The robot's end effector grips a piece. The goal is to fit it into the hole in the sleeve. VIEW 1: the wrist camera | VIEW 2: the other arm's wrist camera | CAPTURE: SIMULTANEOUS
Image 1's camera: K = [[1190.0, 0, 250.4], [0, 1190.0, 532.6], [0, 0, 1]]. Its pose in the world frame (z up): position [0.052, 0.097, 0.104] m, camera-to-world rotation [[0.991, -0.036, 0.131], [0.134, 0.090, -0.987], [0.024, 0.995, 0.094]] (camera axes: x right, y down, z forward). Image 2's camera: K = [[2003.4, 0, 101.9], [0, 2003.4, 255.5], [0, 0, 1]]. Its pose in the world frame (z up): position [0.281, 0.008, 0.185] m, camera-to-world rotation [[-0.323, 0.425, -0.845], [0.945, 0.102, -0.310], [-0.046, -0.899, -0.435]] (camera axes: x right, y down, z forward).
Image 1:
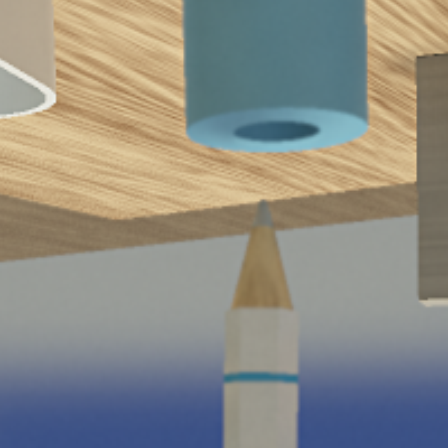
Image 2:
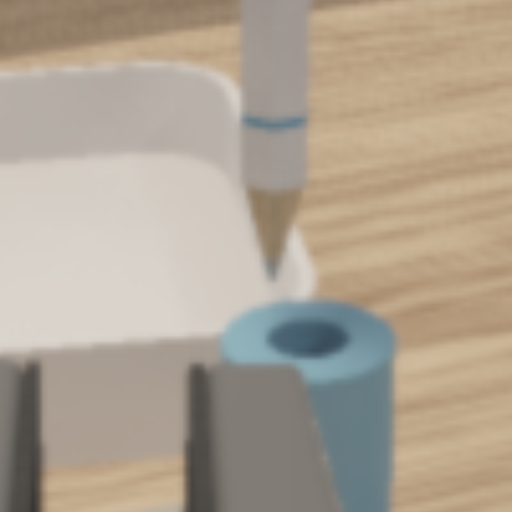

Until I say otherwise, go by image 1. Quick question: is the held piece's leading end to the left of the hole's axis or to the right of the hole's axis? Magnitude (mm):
2 mm left

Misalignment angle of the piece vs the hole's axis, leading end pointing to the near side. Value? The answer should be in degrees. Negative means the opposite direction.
-1

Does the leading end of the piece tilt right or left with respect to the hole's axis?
Right

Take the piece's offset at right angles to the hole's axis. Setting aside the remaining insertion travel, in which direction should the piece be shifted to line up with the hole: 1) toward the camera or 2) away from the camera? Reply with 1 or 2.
1

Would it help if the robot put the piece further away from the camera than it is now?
No
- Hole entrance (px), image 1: [276, 131]
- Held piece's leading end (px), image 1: [263, 200]
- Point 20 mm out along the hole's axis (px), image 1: [280, 308]
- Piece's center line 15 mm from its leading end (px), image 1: [261, 327]
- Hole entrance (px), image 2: [308, 338]
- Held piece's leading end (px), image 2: [272, 279]
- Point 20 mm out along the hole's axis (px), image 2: [307, 185]
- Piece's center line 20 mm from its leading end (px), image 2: [274, 121]
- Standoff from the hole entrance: 7 mm
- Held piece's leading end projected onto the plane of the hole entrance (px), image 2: [272, 330]
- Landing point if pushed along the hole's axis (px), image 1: [261, 141]

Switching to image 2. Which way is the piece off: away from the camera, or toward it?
away

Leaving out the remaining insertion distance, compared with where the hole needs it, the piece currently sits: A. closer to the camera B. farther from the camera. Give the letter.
B
